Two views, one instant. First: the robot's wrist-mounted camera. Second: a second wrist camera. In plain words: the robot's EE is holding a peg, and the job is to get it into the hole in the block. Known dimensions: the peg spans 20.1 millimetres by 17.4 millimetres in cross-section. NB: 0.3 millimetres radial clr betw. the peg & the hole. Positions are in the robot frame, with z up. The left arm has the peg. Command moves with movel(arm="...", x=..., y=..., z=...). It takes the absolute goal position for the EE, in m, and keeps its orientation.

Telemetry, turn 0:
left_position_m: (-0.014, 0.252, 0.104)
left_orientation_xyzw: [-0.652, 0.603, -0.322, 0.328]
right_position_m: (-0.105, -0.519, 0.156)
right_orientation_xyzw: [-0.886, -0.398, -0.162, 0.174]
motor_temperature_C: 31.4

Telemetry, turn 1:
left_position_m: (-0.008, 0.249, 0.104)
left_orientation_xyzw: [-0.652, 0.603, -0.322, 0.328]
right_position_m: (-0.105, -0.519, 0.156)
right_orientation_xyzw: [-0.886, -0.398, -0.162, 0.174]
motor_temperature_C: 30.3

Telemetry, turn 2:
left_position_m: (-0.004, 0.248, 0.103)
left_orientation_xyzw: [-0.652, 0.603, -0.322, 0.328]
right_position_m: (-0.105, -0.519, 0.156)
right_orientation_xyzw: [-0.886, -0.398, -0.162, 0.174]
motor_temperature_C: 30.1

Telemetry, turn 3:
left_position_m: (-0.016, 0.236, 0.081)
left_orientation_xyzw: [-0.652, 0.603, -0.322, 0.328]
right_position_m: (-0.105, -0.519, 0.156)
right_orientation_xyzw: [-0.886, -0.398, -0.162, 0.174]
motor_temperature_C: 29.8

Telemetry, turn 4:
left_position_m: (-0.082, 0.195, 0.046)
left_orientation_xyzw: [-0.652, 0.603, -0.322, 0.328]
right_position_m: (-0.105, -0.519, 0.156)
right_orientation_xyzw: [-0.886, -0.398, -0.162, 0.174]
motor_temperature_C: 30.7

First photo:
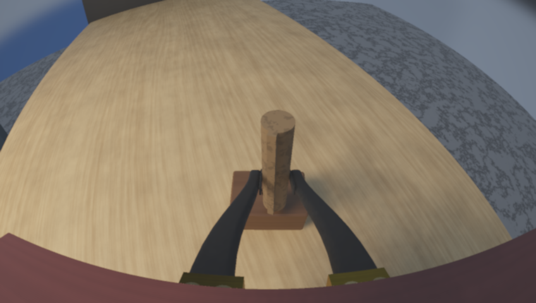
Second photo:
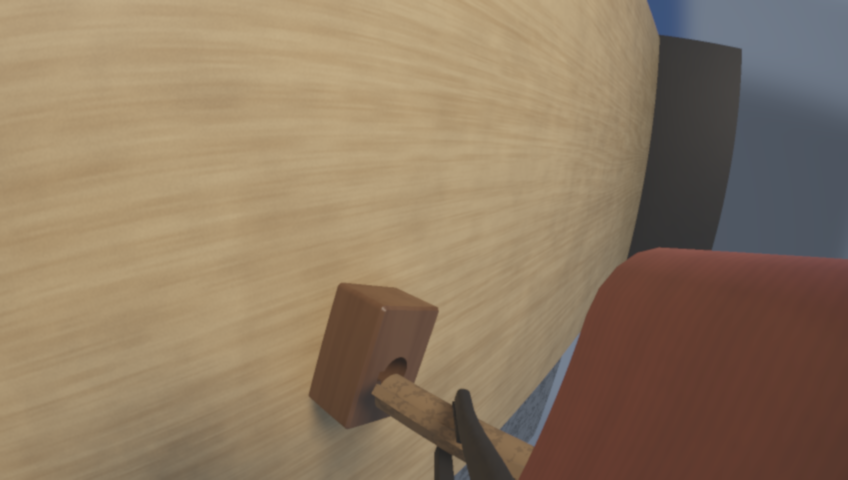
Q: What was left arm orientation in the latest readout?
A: [-0.652, 0.603, -0.322, 0.328]
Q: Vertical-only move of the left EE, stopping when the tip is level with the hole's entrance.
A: movel(arm="left", x=-0.082, y=0.195, z=0.035)
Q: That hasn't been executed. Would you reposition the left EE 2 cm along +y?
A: movel(arm="left", x=-0.082, y=0.215, z=0.046)
